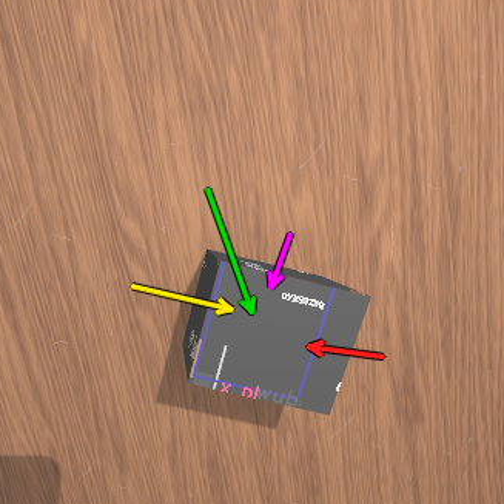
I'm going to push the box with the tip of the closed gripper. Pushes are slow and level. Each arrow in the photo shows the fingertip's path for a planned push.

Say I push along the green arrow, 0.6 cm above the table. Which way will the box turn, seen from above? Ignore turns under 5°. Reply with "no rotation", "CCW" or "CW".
CCW
